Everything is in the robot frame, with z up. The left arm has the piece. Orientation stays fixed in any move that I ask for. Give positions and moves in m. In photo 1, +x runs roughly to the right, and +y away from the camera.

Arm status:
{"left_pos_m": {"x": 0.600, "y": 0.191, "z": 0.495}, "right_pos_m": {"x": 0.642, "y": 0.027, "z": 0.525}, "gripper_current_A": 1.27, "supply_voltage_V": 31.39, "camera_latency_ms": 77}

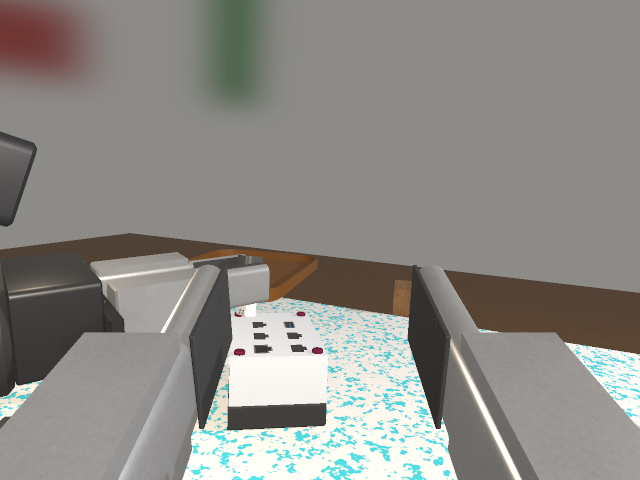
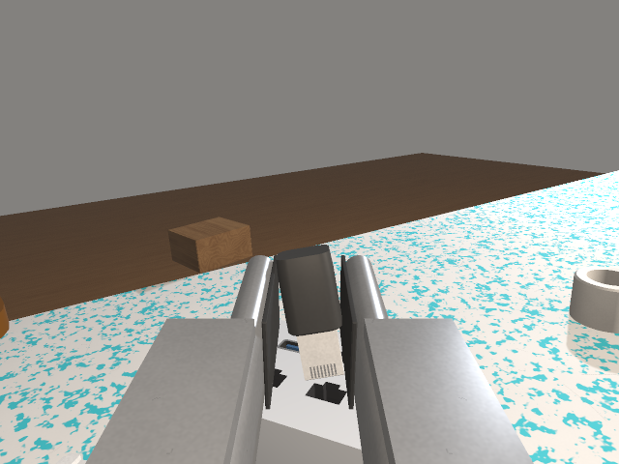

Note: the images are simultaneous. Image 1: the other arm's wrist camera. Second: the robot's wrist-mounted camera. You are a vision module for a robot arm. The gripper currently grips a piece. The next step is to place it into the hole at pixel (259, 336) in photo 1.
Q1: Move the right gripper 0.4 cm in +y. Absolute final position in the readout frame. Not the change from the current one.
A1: {"x": 0.642, "y": 0.031, "z": 0.525}
